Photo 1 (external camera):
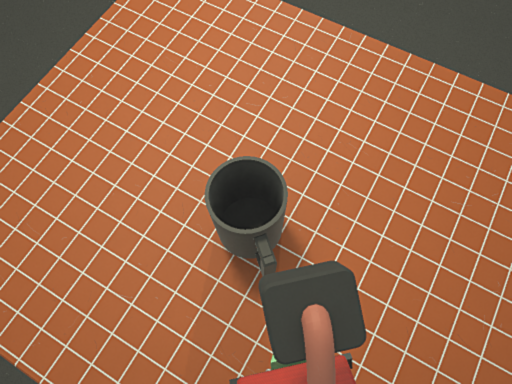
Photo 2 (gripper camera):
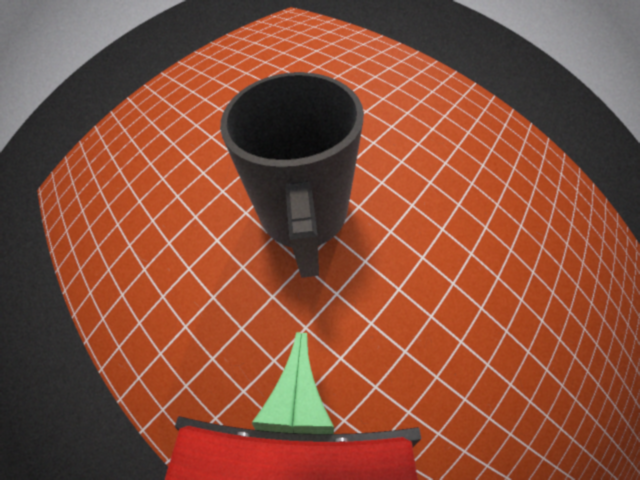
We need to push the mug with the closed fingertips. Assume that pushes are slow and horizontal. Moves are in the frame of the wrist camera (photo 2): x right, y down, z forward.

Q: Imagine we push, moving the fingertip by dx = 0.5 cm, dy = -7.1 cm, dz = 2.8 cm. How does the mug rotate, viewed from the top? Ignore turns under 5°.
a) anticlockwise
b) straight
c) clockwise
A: a

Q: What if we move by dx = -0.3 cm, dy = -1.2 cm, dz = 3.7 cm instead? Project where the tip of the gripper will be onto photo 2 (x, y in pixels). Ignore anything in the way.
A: (301, 300)

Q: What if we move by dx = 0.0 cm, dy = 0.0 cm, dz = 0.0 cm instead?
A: (302, 339)

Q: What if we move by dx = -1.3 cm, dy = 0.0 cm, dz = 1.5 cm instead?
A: (280, 329)

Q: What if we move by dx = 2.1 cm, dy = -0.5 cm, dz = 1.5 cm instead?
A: (341, 321)

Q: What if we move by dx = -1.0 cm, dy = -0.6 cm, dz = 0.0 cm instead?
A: (282, 328)

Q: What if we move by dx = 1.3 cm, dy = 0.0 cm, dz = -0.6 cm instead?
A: (327, 343)

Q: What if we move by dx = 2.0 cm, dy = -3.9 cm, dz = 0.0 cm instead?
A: (342, 264)

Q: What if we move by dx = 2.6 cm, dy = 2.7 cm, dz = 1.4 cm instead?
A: (348, 371)
